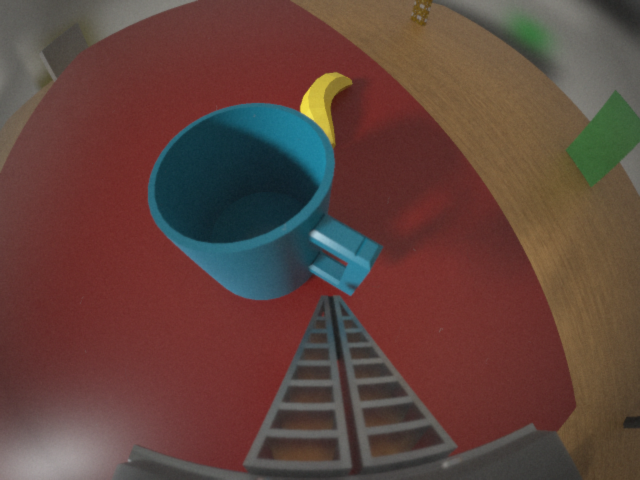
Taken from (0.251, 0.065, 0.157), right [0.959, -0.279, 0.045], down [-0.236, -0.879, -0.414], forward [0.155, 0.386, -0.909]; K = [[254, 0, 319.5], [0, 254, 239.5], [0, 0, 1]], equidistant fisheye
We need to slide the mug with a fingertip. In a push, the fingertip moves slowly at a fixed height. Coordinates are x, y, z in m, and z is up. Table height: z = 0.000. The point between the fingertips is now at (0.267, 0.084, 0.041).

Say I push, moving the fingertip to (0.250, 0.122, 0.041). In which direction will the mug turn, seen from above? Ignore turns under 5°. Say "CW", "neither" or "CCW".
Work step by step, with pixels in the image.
The push goes from (330, 300) to (277, 236).
In the image, it goes mostly up.
The center of mass is at (262, 221). Projected to the push's height, it's at (260, 214).
The push's line passes through the center of mass.
Pushing up, through the center of mass, slides it with almost no turn.
Answer: neither

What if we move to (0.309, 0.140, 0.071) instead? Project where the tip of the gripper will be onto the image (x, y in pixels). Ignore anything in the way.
(384, 149)

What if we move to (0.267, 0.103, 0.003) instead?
(316, 282)

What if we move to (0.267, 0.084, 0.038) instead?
(329, 301)

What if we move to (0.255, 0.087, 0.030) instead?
(303, 304)

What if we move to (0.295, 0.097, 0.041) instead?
(376, 258)

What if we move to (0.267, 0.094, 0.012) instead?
(320, 292)
